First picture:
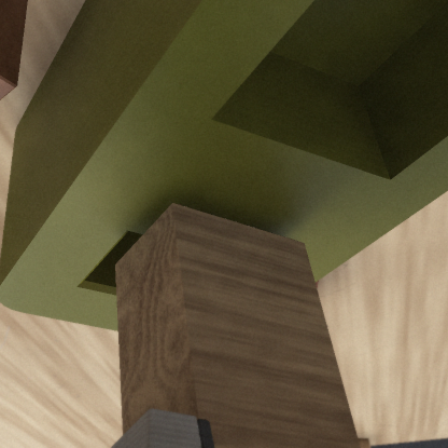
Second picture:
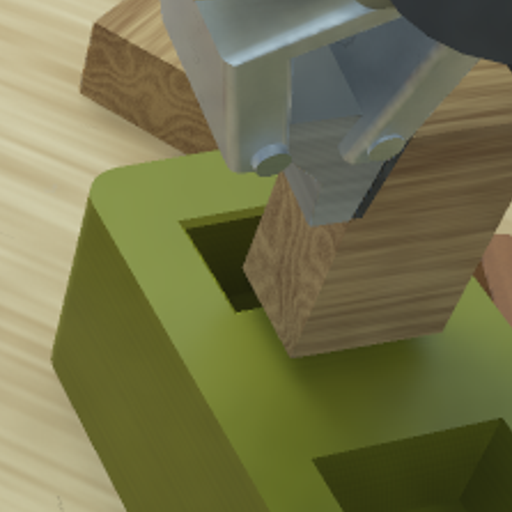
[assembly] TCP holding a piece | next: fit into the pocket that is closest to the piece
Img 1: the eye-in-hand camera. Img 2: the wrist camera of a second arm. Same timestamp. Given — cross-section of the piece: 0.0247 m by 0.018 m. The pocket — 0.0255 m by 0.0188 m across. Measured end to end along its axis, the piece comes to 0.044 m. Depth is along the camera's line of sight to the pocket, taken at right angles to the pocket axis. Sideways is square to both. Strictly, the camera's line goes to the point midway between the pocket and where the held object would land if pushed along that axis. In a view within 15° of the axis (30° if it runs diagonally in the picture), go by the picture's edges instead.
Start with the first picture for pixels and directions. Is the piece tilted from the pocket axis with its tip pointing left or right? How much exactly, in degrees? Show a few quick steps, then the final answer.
Tip at (208, 249)
20 mm back along its center line: (226, 367)
If it were straight, that would be at (221, 369)
The difference has a component of 5.0 px right
At about 7.06 px/mm, that's 5.0 / 7.06 = 0.7 mm
Its tail end leans asin(0.7 / 20) = 2° that way, so its tip points left
Final answer: 2° left
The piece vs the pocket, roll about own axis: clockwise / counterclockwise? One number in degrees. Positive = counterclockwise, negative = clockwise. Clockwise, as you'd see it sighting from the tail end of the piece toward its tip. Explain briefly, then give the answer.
Across its tip, its midline runs from (147, 231) to (264, 264)
Matched to the pocket, that would run from (145, 233) to (265, 263)
So it's rolled about 2° clockwise
Final answer: -2
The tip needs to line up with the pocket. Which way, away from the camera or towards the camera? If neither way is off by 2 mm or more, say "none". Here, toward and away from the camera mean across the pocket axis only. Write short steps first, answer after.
The first picture: tip at (208, 249), pocket at (169, 276)
The second picture: tip at (339, 304), pocket at (285, 251)
Let g be the gap along the axis, d the offset away from the first picture's camera, and s the offset to the right in the first picture
s ≈ 6.9 mm
In the first picture it looks -4.0 mm out along the axis: 0.88 g + 0.48 d - 0.02 s = -4.0
In the second picture it looks 10.1 mm across the axis (right is positive): -0.96 d - 0.29 s = 10.1
Solving: g = 2.5 mm, d = -12.6 mm
Final answer: away
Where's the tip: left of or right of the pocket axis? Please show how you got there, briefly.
Tip at (208, 249), pocket at (169, 276)
Gap along the axis ≈ 2.5 mm
Pushed straight in, it lands at (206, 235)
Its miss has a component of 40.1 px right
Scale that way ≈ 5.81 px/mm
Offset = 40.1 / 5.81 = 6.9 mm
Final answer: right
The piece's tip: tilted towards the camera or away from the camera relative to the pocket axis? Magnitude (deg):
2° away
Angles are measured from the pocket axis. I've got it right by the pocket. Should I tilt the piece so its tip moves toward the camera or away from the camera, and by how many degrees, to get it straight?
Tip toward the camera, 2°
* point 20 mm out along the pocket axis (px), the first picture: (177, 387)
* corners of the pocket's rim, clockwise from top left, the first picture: (129, 235), (258, 267), (203, 311), (84, 285)
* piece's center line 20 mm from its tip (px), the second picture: (380, 213)
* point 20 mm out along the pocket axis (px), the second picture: (319, 156)
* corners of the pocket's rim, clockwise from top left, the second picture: (186, 224), (329, 198), (386, 279), (237, 307)
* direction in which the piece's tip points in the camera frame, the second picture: [-0.06, 0.62, 0.78]
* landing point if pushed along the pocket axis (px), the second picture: (334, 315)
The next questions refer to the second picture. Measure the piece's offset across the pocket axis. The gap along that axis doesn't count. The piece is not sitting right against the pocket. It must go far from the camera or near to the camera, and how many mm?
Far from the camera, by 10.1 mm.
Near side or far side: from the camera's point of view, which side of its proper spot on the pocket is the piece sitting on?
Near side
